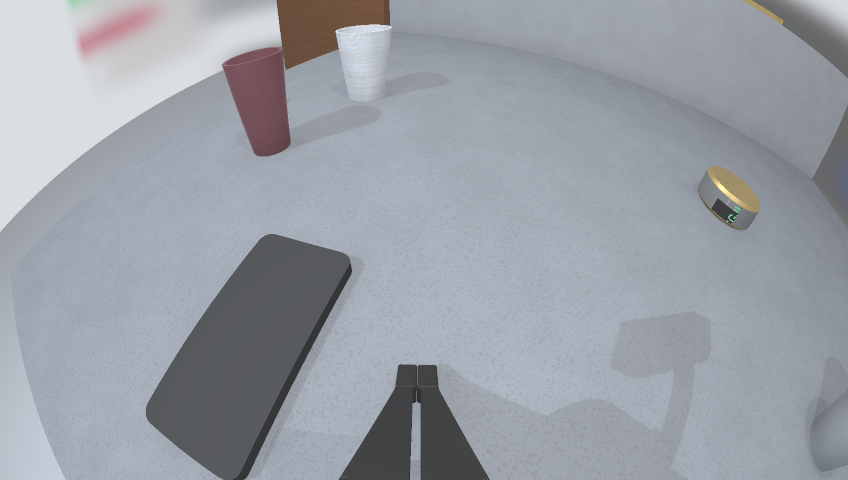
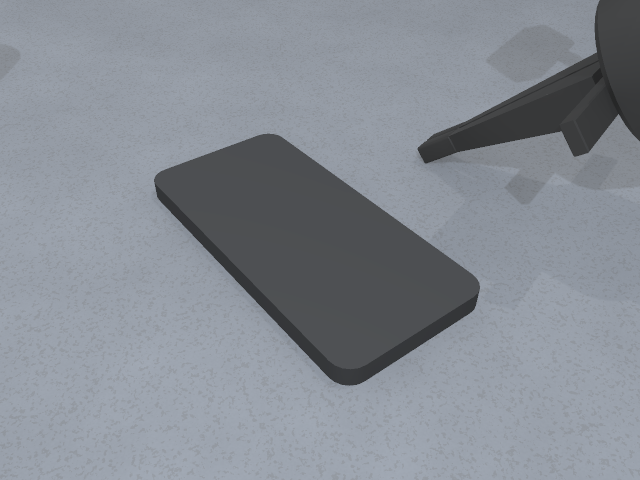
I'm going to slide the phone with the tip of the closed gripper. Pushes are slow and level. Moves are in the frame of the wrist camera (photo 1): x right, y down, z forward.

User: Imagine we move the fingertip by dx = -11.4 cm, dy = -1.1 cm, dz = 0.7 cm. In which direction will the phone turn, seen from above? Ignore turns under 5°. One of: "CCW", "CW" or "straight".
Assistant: straight
